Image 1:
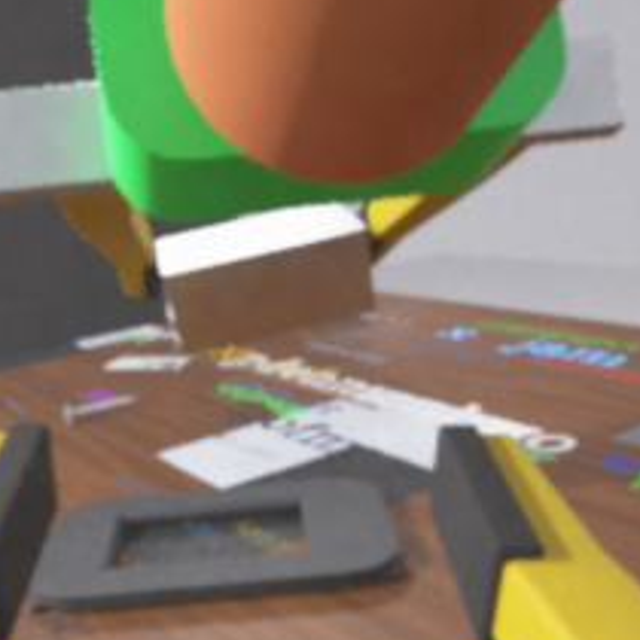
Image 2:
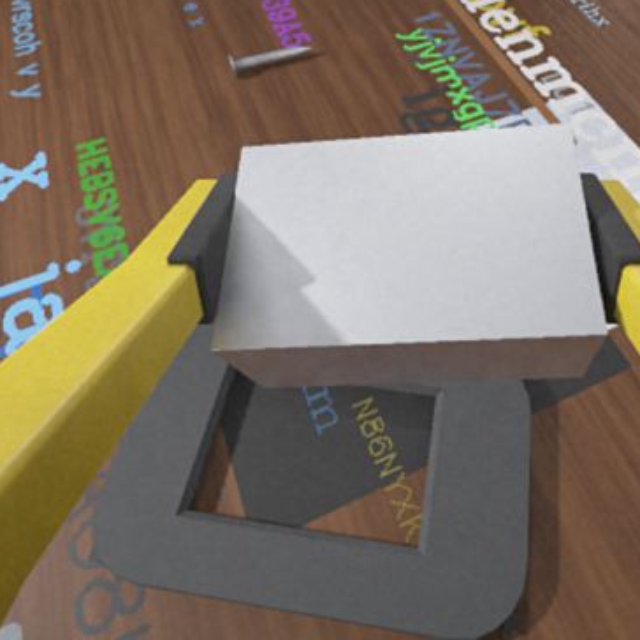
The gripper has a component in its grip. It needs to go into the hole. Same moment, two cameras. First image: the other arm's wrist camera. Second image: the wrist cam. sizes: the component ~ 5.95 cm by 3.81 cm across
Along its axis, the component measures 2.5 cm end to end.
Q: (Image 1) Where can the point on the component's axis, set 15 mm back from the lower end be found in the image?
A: (259,268)
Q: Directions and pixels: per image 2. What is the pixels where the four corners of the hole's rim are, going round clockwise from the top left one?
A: (233,365), (436,393), (417,547), (185,508)
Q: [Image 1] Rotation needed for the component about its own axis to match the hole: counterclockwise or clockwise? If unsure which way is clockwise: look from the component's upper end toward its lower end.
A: Clockwise
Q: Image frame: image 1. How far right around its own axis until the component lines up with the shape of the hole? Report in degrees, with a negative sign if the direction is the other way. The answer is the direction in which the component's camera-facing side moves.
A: -8
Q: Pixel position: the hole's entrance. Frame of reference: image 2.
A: (317,448)
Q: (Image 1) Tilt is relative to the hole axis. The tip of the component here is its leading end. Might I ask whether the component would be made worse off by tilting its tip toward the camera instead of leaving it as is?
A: No
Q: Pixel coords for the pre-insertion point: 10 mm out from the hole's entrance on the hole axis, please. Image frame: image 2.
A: (312,437)
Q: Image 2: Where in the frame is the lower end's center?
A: (417,287)
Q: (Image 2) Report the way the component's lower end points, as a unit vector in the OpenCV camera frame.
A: [0.11, 0.48, 0.87]
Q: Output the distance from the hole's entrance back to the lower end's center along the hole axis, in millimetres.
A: 64.2
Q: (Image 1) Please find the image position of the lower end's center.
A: (267,314)
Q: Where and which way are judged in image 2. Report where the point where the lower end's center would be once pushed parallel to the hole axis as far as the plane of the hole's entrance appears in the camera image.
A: (416,399)
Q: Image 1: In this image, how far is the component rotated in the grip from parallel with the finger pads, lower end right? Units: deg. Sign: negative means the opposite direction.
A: +6
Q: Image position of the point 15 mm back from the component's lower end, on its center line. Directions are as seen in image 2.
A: (409,255)
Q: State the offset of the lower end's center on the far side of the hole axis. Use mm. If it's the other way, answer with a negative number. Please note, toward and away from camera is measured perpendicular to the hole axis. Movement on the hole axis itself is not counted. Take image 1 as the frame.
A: +16.5
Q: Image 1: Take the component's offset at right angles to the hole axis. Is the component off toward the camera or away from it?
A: away
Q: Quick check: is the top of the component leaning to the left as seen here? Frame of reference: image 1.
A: Yes.
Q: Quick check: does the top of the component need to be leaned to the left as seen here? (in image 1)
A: No.
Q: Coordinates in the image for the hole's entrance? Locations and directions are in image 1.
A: (210,529)
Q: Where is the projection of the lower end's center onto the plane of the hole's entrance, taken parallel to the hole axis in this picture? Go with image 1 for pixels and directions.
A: (284,501)
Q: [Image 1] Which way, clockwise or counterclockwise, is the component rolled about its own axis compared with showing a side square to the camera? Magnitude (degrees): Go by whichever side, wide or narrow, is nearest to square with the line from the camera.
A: 8° counterclockwise
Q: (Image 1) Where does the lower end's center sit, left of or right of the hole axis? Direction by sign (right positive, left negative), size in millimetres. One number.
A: +25.5
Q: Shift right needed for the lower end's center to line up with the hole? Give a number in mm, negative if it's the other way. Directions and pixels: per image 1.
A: -25.5
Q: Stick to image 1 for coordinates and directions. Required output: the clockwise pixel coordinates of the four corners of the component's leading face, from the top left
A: (170,317), (342,276), (376,311), (182,357)
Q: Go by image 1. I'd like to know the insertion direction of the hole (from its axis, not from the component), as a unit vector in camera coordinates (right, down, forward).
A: [0.10, 0.92, 0.38]
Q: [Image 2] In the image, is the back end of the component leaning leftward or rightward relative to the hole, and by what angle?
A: Leftward, 8°
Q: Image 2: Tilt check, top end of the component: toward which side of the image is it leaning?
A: Left
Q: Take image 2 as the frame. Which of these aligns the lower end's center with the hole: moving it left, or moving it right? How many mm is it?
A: 29.5 mm left
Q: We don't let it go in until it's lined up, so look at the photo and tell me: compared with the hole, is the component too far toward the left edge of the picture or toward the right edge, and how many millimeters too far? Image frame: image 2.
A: Toward the right edge, 29.5 mm
